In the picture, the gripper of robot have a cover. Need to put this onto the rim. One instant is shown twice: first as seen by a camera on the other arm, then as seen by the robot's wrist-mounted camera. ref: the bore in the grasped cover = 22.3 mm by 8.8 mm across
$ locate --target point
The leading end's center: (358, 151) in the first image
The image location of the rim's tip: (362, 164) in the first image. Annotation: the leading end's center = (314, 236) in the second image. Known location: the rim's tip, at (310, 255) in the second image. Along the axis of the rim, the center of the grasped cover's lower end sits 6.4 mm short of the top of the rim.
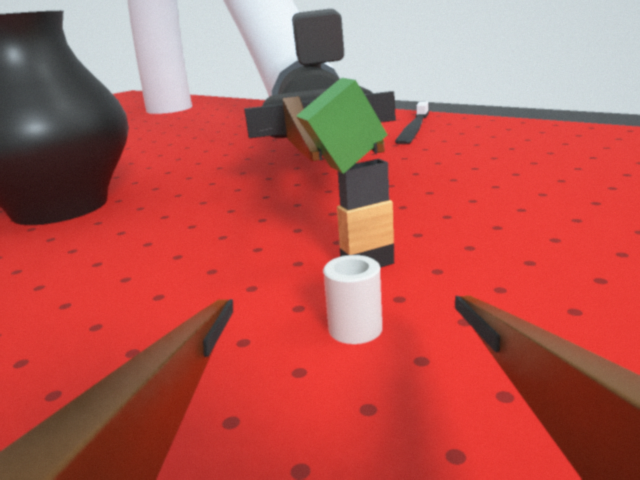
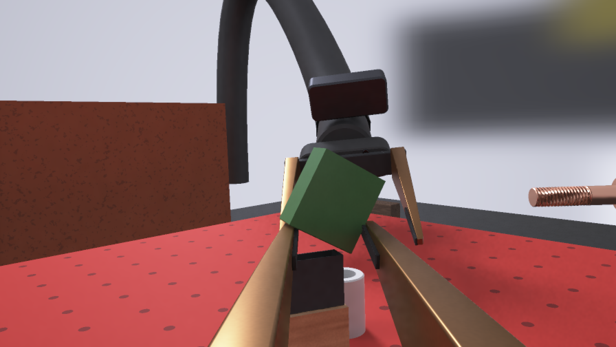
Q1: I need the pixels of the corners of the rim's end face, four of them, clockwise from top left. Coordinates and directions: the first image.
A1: (337, 167), (378, 158), (388, 161), (345, 171)
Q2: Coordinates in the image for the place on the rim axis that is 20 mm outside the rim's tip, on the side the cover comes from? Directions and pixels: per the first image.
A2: (360, 119)
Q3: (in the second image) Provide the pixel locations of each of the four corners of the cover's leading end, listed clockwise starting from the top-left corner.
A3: (278, 218), (337, 246), (351, 254), (289, 225)
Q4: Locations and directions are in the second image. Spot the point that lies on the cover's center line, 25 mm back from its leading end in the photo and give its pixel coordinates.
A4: (345, 173)
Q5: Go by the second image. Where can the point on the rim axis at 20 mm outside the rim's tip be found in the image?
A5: (308, 199)
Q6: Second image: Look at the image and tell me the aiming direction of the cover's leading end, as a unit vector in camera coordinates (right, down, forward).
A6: [-0.44, 0.90, -0.08]
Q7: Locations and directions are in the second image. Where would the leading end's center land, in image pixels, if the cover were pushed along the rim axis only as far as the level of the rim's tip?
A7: (315, 253)
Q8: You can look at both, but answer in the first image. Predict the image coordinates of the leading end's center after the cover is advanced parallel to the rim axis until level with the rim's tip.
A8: (359, 166)
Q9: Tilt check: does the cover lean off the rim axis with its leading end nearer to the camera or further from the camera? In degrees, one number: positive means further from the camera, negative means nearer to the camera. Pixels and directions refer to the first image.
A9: 15
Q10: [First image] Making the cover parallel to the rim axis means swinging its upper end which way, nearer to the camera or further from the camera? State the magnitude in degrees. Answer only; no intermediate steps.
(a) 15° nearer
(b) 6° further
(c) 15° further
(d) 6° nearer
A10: c
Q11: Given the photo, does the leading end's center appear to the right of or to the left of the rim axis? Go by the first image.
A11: Left
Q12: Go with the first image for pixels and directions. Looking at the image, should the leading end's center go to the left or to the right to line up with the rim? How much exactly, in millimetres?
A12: Right, 1.4 mm
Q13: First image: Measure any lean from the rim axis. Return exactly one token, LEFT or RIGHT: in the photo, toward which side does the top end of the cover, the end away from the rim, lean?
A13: LEFT
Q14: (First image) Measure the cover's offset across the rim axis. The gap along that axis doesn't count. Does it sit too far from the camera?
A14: No.
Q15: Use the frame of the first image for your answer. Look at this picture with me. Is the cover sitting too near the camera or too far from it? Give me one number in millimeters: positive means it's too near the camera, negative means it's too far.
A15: +2.1 mm
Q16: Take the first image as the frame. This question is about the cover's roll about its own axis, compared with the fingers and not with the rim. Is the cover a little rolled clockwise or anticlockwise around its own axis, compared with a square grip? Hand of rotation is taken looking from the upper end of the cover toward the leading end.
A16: Anticlockwise
